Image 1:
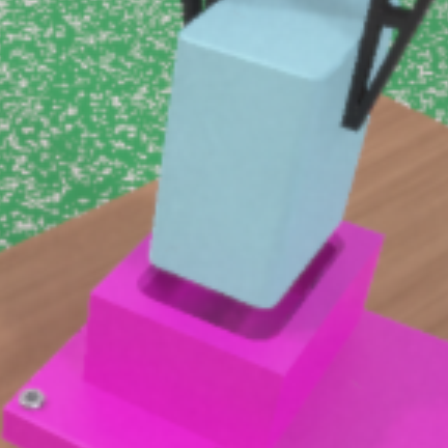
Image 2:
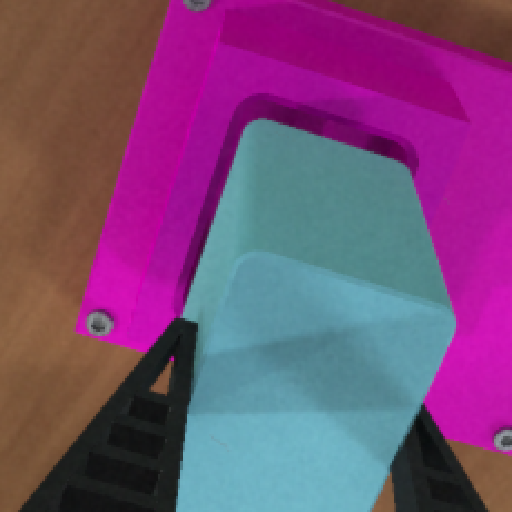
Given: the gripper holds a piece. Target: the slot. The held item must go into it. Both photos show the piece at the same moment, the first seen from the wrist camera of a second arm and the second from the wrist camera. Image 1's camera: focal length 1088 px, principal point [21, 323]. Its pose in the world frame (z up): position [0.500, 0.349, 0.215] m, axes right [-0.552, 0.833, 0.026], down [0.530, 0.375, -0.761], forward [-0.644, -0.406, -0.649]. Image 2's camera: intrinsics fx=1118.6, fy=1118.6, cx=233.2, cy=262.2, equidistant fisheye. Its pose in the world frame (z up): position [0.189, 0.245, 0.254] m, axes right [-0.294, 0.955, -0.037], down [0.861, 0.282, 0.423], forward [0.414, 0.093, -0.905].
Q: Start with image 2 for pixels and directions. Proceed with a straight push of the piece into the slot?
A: Yes. It's lined up and straight, so push it straight in.
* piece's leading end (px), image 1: [248, 238]
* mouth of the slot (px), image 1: [243, 263]
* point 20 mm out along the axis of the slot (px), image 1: [256, 199]
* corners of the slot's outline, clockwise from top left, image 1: [225, 197], [342, 239], [264, 340], [138, 287]
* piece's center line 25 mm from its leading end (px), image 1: [265, 155]
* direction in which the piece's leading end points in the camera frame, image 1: [-0.03, 0.76, 0.65]
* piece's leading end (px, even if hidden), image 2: [292, 252]
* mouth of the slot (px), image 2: [292, 235]
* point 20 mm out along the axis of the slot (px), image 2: [293, 278]
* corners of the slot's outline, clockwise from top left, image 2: [248, 97], [414, 150], [330, 360], [176, 315]
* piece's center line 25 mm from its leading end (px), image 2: [294, 310]
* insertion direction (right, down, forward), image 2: [0.04, -0.42, 0.91]
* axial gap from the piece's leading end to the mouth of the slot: 8.0 mm
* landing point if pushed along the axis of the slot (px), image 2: [291, 236]
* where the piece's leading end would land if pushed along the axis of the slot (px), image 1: [243, 263]

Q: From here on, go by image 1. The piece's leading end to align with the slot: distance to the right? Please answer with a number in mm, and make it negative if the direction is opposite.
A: 0.0

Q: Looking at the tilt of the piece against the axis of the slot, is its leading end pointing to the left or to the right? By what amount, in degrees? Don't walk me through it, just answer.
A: 0°
